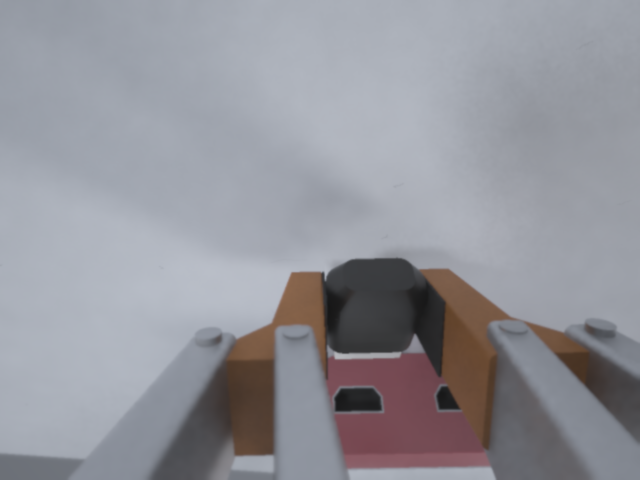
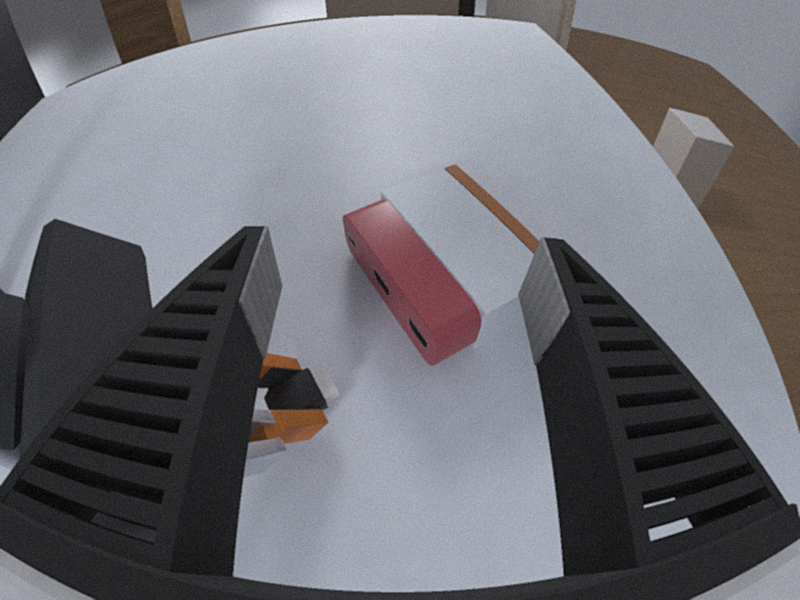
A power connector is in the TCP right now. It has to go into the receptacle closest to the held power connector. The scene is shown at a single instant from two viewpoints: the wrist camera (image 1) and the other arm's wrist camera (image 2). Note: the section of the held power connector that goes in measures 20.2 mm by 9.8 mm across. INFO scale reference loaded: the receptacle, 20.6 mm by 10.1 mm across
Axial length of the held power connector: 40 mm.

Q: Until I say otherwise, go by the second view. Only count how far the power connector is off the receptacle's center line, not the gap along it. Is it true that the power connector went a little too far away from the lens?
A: No
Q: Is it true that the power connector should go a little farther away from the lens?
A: Yes
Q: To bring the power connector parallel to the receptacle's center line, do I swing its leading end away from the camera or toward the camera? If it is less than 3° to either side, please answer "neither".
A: neither
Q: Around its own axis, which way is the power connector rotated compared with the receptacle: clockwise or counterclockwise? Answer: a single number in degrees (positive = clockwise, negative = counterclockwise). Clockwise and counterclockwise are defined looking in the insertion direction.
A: 0
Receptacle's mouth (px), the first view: x=357, y=399
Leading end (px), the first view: x=365, y=343
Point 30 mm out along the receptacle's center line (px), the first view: x=362, y=374
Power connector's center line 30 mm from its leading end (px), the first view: x=374, y=295
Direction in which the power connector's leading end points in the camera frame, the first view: [0.01, 0.64, 0.77]
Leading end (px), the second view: x=332, y=380
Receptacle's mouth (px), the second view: x=417, y=334
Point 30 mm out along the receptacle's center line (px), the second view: x=374, y=357
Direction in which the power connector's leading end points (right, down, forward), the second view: [0.86, -0.42, 0.28]
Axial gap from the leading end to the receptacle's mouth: 58.0 mm
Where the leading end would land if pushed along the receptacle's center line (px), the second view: x=418, y=334
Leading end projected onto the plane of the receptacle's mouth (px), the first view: x=355, y=400
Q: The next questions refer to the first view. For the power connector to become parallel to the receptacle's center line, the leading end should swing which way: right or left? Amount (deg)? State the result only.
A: 0°
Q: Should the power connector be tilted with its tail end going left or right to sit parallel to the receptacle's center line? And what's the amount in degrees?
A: 0°
